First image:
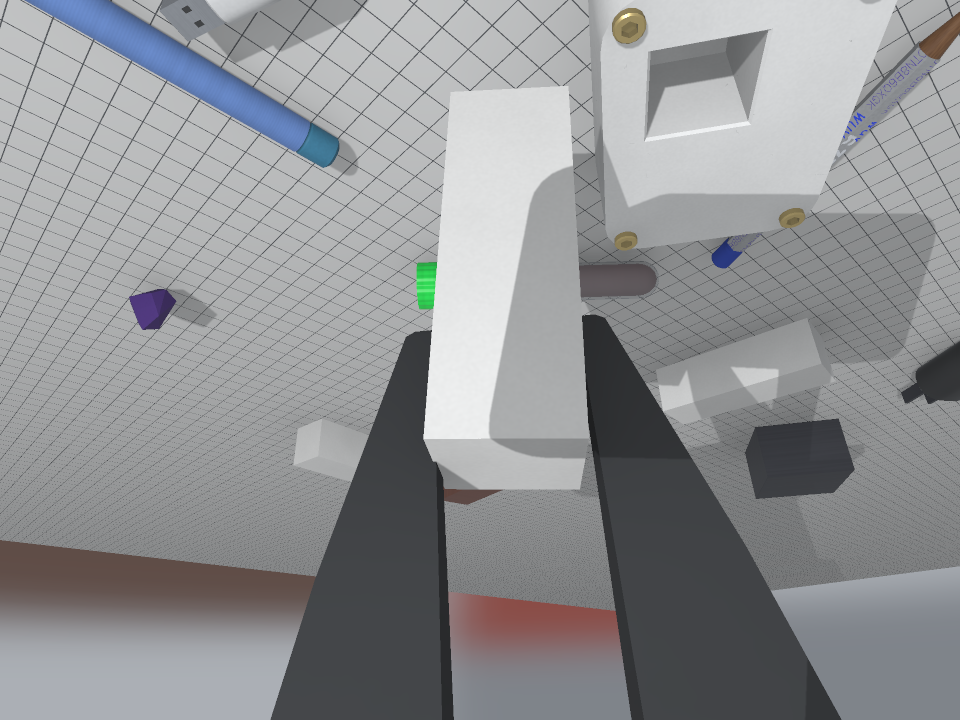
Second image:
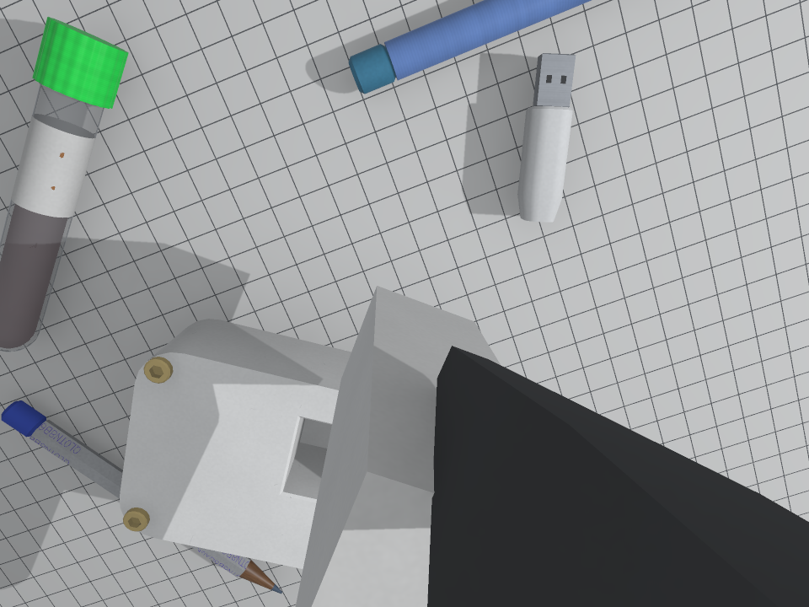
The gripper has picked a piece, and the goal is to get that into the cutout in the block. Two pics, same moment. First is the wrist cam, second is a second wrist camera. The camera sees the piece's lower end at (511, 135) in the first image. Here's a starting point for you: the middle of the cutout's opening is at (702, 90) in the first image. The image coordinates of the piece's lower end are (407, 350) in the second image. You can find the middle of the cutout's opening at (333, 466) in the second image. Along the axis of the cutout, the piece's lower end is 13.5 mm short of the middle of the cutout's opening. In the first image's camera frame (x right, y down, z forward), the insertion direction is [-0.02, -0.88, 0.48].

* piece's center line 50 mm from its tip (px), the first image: (509, 346)
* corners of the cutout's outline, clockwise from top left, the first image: (651, 53), (769, 32), (748, 123), (646, 139)
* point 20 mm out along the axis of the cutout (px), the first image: (721, 157)
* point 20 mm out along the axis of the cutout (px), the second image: (323, 517)
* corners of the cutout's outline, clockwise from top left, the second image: (299, 418), (386, 438), (365, 511), (282, 493)
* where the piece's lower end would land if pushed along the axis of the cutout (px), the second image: (406, 330)
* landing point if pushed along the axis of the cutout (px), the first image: (508, 91)
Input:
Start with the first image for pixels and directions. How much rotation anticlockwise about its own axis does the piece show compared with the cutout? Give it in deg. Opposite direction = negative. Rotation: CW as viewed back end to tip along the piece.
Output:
-6
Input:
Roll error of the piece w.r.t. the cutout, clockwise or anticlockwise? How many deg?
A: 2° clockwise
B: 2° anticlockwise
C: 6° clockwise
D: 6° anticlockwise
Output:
C
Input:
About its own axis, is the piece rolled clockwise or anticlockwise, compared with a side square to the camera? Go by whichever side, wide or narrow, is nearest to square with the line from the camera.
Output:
anticlockwise
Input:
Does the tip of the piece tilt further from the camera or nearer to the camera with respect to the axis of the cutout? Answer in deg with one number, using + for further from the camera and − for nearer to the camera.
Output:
+2
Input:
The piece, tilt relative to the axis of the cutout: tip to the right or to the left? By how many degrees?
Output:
right, 3°
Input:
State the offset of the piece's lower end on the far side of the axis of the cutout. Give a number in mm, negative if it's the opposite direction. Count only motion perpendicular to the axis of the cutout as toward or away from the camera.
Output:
-13.5
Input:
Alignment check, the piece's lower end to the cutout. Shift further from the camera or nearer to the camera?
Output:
further
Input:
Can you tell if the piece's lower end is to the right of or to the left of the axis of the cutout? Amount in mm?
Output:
left, 40.0 mm
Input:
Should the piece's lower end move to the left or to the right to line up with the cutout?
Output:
right
